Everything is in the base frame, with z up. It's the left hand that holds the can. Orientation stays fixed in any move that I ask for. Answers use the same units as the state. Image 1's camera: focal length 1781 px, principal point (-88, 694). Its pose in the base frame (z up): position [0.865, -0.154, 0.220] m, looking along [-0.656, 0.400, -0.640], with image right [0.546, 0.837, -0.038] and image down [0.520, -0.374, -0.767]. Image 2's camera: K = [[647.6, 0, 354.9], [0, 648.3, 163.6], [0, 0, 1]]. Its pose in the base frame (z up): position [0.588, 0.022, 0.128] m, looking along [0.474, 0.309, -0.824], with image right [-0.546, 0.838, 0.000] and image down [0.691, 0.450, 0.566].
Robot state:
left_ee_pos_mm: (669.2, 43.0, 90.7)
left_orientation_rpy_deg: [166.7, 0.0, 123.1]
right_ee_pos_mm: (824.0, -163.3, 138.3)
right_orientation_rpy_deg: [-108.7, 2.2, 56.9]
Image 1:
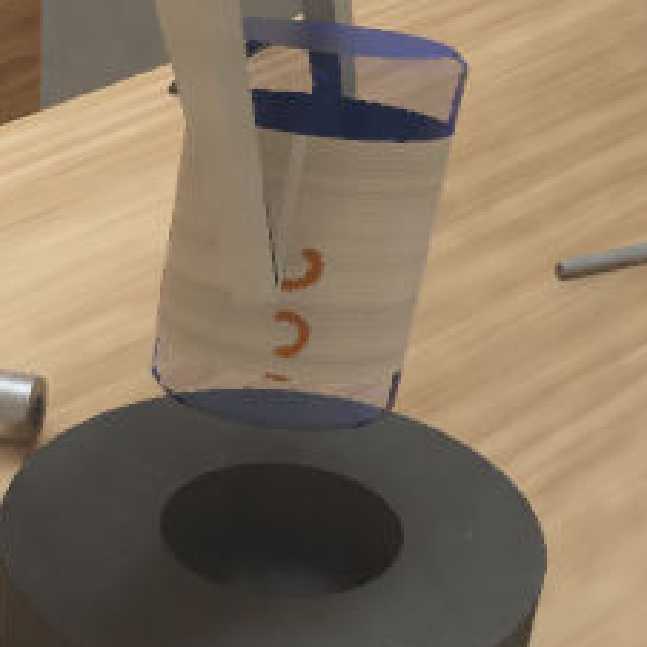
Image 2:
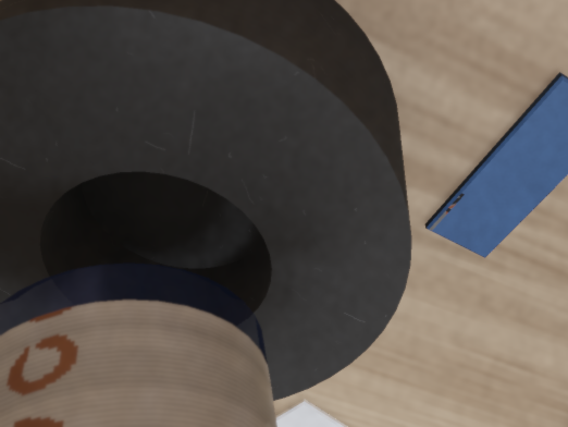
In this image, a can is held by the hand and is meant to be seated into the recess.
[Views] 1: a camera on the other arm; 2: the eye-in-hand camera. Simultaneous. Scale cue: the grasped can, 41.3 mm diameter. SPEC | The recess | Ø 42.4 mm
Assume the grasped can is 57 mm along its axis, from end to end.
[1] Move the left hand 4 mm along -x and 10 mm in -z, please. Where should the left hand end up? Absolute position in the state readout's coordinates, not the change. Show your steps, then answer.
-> Now at (669.2, 43.0, 90.7)
Move by (-4.0, 0.0, -10.0)
x: 669.2 - 4.0 = 665.2
y: 43.0 + 0.0 = 43.0
z: 90.7 - 10.0 = 80.7
Final answer: (665.2, 43.0, 80.7)
